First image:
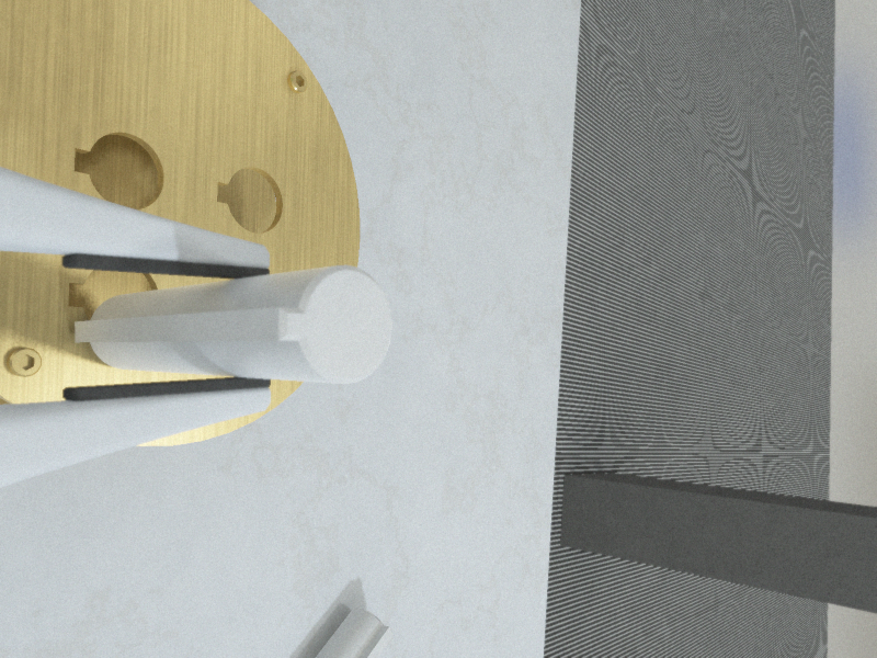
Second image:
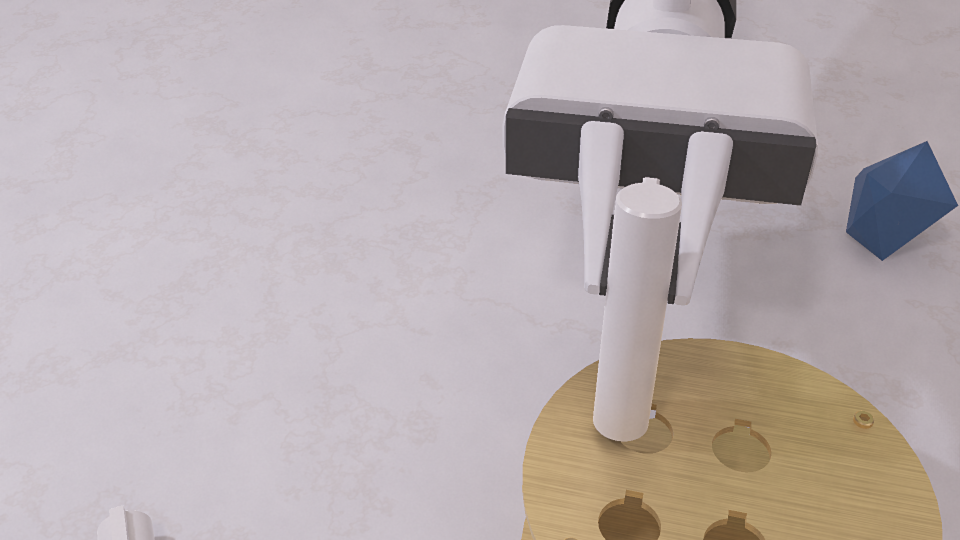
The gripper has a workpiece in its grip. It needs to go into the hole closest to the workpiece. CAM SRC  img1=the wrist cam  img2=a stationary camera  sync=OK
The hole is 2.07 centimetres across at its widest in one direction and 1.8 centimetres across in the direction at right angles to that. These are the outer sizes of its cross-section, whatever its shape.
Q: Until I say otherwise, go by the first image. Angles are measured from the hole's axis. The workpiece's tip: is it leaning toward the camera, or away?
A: away

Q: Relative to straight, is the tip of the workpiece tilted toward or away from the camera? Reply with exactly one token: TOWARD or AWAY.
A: AWAY

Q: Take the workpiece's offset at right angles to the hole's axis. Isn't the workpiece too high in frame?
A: No

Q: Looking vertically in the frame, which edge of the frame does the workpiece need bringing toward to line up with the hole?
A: The top edge

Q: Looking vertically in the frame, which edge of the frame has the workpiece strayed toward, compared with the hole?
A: The bottom edge

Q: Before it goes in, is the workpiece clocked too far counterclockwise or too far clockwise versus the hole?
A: counterclockwise
